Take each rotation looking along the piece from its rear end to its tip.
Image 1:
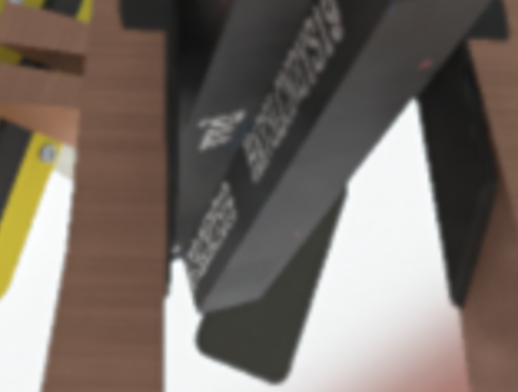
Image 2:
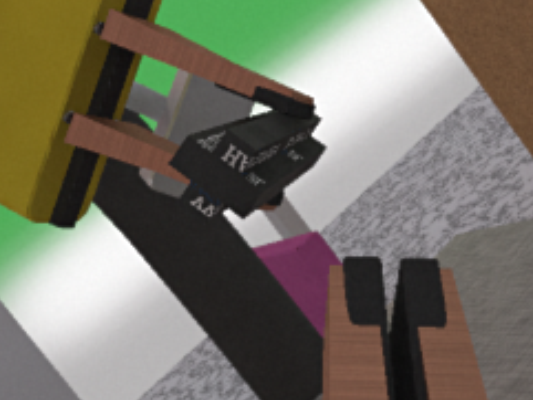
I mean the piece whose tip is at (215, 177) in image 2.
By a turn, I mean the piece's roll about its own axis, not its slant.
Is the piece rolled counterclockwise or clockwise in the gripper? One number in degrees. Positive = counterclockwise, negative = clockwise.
+16
